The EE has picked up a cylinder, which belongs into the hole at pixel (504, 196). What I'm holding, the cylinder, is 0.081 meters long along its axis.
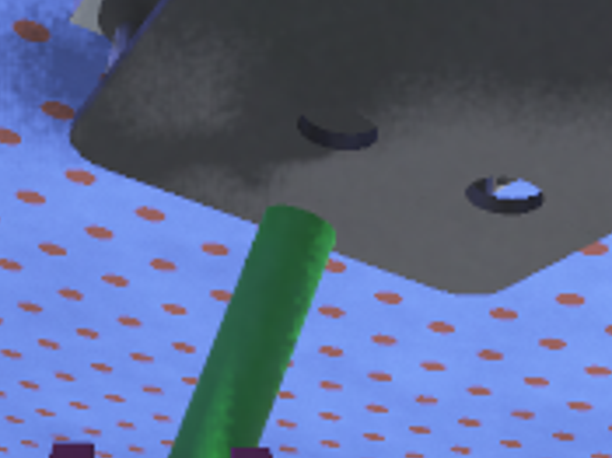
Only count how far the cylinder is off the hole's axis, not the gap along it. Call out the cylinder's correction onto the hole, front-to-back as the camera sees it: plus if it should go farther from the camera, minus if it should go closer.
+8.1 mm
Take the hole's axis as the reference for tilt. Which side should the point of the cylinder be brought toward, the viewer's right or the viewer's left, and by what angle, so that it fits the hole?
The viewer's left, 10°
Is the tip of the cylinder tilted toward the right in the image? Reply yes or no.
yes
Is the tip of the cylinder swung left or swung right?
It's swung right.
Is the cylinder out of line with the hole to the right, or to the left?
left
